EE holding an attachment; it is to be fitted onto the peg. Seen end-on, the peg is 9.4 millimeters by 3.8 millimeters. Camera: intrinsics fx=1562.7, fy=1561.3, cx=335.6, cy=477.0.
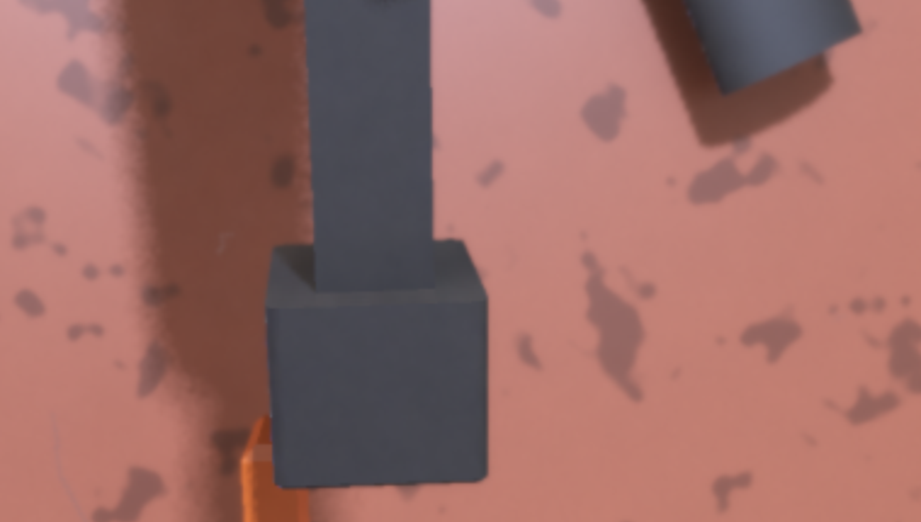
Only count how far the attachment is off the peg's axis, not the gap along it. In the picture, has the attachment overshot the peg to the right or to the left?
It has overshot to the right.
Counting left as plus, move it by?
7 mm
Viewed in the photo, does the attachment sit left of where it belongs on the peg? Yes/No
No
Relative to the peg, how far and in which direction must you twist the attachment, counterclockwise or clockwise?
Twist it 4° clockwise.
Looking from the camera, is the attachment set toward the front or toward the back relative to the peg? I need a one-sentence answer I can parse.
It is set toward the front.
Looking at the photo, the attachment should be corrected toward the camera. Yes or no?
No
